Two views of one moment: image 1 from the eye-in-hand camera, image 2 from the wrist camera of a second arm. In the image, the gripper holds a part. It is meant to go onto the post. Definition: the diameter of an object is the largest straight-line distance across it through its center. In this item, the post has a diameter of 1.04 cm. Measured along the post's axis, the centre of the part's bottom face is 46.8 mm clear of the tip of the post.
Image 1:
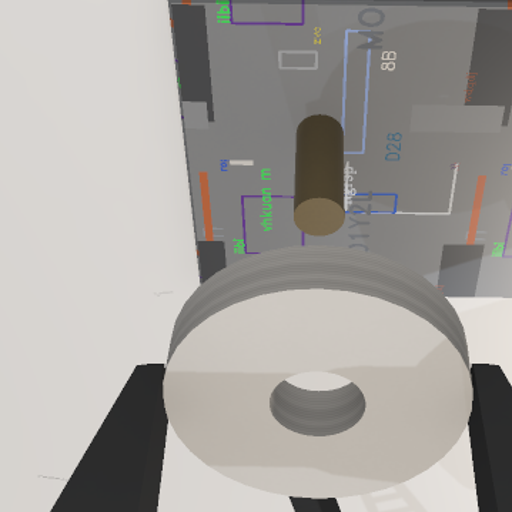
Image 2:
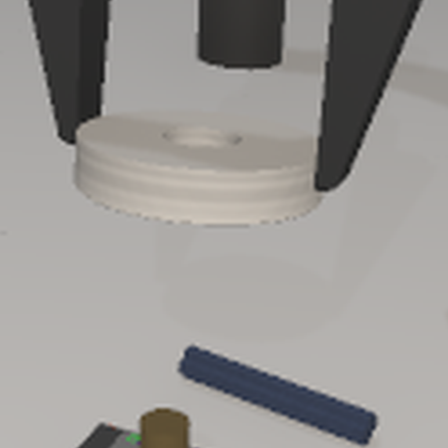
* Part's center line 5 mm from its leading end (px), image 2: [200, 162]
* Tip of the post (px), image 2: [165, 422]
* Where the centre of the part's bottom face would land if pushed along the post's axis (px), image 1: [320, 171]
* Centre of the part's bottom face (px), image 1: [318, 359]
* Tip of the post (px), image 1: [319, 217]
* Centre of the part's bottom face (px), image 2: [198, 187]
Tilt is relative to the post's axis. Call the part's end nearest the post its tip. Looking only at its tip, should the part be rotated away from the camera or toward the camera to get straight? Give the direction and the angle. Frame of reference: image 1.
Toward the camera, 5°
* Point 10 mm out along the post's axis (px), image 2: [166, 379]
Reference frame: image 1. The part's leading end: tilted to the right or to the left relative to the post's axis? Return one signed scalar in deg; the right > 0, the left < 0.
1
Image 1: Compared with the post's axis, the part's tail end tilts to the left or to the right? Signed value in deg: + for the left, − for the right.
1
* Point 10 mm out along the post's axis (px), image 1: [318, 252]
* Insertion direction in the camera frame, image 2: [-0.04, 0.89, 0.45]
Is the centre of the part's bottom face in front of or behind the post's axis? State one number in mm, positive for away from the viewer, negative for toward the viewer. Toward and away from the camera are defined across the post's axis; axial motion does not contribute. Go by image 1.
-12
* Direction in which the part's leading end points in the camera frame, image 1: [0.02, -0.70, 0.71]
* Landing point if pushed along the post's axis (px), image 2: [187, 394]
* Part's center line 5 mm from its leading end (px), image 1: [318, 382]
